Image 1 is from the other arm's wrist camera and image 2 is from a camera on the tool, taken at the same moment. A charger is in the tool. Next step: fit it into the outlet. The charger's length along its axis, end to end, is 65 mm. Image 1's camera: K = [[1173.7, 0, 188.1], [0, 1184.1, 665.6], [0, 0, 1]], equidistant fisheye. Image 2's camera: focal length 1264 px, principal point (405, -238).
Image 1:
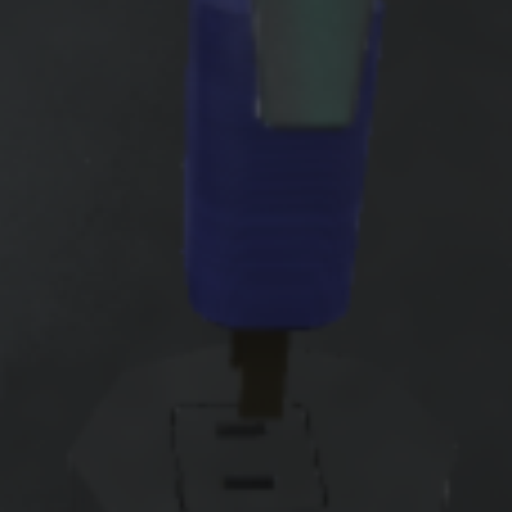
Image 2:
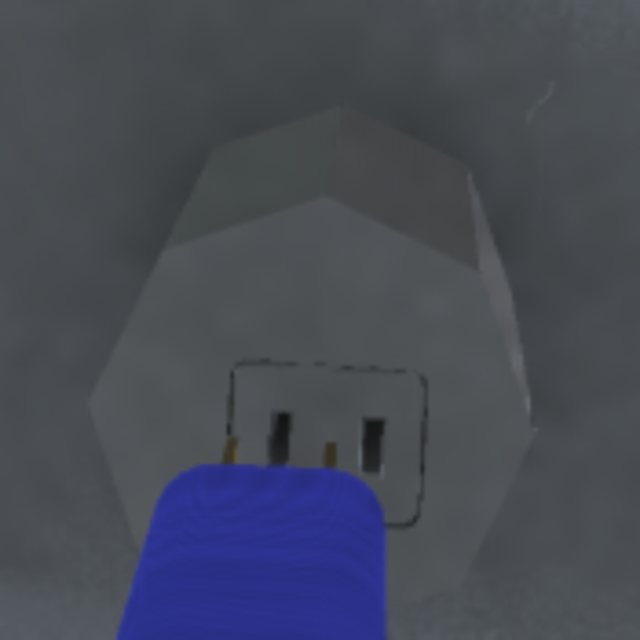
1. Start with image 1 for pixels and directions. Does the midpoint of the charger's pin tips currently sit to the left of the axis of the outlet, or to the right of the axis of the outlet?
Right
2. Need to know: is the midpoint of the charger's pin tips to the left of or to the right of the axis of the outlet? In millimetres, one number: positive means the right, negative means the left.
0.9
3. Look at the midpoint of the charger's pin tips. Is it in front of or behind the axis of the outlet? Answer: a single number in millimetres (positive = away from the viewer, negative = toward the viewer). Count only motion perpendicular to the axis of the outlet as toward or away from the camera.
5.5
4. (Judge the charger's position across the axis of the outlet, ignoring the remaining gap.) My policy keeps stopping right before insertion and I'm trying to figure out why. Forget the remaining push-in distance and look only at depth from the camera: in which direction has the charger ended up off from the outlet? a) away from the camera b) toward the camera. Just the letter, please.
a
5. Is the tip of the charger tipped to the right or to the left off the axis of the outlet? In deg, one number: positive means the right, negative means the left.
-1
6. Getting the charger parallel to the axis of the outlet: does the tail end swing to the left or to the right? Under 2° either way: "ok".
ok
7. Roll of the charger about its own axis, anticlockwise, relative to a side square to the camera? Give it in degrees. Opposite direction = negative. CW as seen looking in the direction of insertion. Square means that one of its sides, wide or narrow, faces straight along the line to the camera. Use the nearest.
9
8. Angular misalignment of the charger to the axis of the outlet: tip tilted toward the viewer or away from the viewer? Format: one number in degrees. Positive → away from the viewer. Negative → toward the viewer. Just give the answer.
2
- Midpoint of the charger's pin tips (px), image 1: (255, 391)
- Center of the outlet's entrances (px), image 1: (246, 454)
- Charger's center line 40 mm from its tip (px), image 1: (272, 149)
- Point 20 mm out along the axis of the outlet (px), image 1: (250, 343)
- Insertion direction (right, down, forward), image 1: [0.00, 0.67, 0.75]
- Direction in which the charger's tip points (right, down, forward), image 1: [-0.02, 0.64, 0.77]
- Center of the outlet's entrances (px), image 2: (325, 444)
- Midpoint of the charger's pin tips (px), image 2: (280, 462)
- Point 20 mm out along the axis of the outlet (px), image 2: (313, 536)
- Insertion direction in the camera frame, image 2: [0.01, -0.02, 1.00]
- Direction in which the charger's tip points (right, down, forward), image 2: [-0.02, 0.00, 1.00]
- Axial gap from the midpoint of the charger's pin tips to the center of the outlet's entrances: 7.9 mm
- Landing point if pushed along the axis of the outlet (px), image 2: (287, 429)
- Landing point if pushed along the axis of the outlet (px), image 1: (253, 433)
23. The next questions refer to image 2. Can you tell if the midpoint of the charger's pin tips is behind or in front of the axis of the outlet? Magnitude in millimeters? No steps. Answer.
In front, 1.1 mm
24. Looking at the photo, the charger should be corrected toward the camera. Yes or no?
No
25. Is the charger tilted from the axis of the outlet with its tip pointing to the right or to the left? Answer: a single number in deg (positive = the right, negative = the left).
-2
